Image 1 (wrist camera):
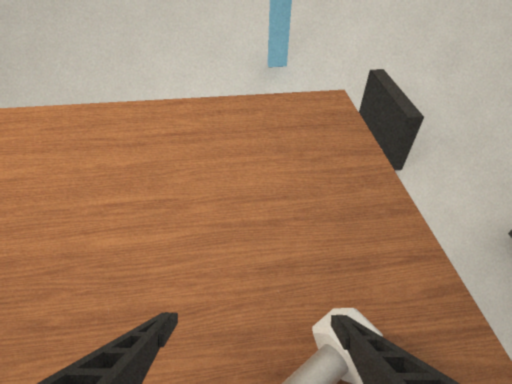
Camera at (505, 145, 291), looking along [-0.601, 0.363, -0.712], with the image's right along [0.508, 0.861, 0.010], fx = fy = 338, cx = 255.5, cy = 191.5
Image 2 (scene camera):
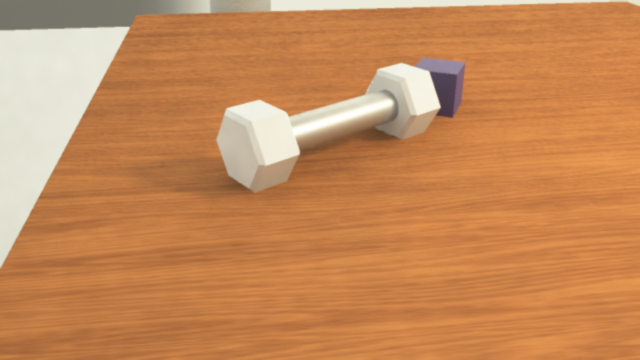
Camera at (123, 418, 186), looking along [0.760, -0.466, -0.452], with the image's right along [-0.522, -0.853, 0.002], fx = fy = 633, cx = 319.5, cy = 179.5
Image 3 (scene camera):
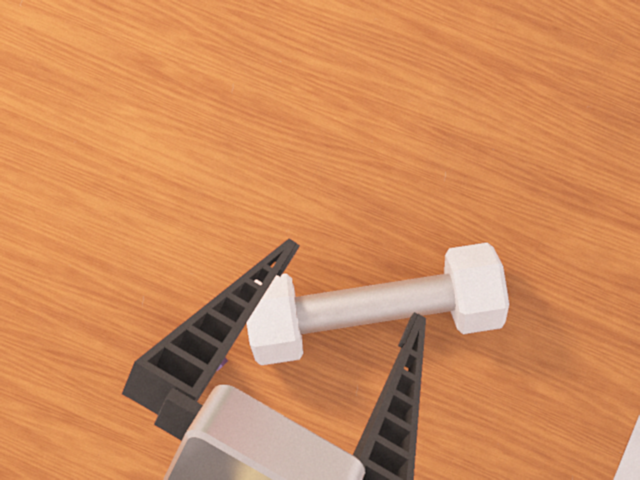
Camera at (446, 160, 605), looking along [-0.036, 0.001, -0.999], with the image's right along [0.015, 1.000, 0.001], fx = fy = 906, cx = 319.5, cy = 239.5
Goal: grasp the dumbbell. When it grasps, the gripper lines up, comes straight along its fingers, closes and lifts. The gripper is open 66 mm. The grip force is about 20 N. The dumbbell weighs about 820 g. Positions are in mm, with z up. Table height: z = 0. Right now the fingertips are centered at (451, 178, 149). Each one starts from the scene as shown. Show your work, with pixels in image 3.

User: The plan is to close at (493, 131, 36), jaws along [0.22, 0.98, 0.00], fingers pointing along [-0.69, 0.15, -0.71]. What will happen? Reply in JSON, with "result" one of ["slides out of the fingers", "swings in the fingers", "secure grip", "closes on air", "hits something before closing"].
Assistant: Open fingertips: (223, 337) and (326, 358)
Their height above the table: 36 mm
Way in: clear.
The fingers overlap it by 6 mm from their tips.
They meet a corner or a slope.
That's too steep for friction to hold.
Answer: {"result": "slides out of the fingers"}

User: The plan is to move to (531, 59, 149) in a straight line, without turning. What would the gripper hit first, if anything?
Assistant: Path of the gripper's tip: (355, 280) to (121, 446)
Height above the table: 149 mm to 149 mm
Nothing is in the way.
Answer: Nothing

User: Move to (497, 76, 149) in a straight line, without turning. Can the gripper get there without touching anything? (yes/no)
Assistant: Path of the gripper's tip: (355, 280) to (154, 375)
Height above the table: 149 mm to 149 mm
Nothing is in the way.
Answer: yes
